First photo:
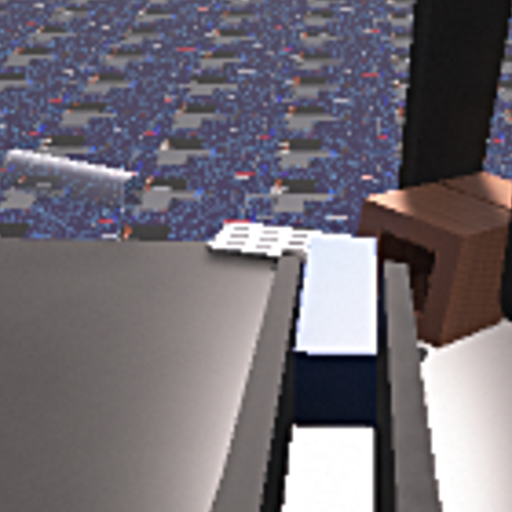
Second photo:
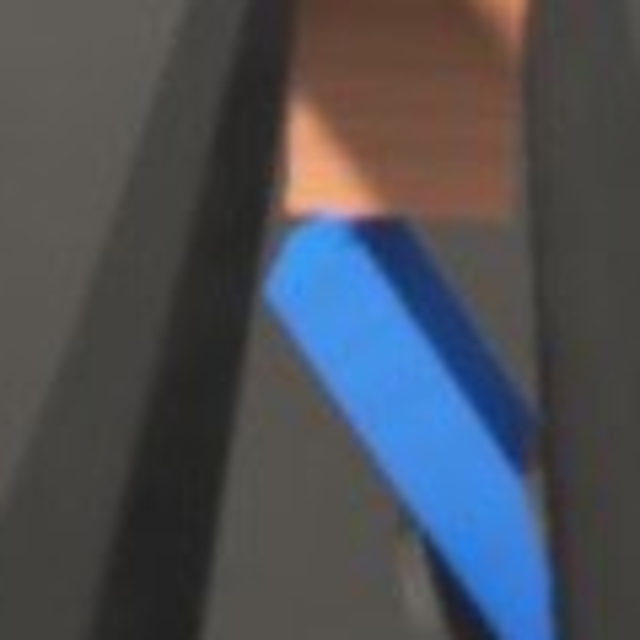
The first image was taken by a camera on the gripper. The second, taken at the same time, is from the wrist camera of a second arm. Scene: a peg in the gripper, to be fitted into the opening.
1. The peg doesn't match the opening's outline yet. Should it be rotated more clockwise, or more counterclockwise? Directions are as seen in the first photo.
It should be rotated more clockwise.
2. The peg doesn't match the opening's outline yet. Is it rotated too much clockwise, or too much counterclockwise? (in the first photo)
It's rotated too much counterclockwise.
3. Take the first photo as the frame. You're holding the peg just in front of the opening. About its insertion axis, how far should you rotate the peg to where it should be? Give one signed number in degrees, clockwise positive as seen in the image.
+10°
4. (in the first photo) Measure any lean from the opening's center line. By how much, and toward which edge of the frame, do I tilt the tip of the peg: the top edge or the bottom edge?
19° toward the bottom edge
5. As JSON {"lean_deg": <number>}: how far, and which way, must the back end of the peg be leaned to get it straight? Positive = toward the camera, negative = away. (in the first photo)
{"lean_deg": -30}
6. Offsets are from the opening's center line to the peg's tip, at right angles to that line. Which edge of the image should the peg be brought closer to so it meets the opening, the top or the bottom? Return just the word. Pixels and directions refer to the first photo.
bottom
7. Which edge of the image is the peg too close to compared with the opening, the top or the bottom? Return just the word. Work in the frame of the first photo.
top
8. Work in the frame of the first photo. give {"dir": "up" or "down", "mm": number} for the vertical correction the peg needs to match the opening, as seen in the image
{"dir": "down", "mm": 2.8}
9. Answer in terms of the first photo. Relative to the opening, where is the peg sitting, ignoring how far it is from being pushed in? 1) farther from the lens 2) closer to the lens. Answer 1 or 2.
1
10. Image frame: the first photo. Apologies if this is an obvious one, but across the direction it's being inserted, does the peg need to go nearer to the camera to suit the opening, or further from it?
nearer
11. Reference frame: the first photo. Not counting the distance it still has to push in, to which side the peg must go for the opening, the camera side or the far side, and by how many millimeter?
To the camera side, 4.8 mm.
